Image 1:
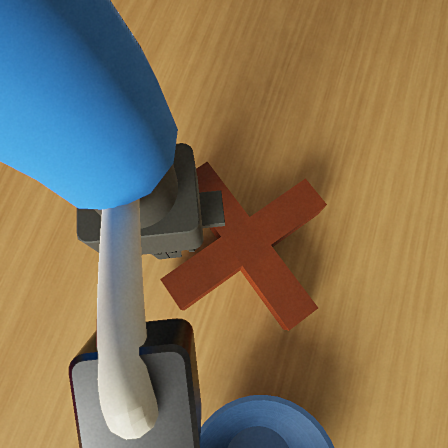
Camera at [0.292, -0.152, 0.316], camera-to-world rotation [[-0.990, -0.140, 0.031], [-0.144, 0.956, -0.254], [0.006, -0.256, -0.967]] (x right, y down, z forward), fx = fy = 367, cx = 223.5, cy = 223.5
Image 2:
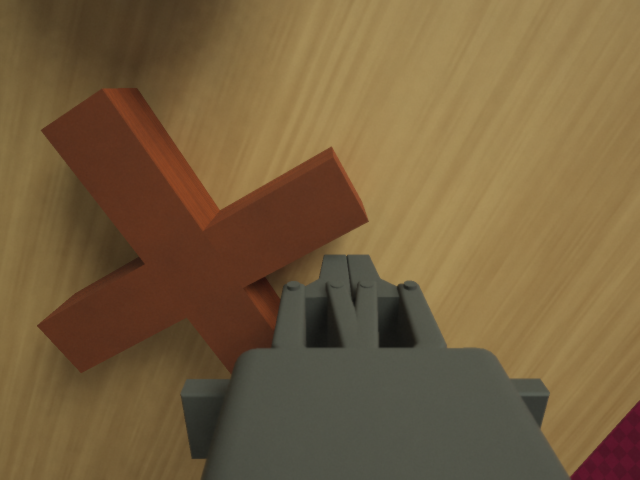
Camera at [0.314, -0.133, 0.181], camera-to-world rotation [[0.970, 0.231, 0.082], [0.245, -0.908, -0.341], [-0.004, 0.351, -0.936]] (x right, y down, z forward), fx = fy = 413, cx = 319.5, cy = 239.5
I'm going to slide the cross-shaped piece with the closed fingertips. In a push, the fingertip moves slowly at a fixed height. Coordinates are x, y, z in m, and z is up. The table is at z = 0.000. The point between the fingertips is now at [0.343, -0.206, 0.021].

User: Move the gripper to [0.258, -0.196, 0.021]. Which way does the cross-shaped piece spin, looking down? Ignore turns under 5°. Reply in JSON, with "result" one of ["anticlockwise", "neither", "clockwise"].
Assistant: {"result": "anticlockwise"}
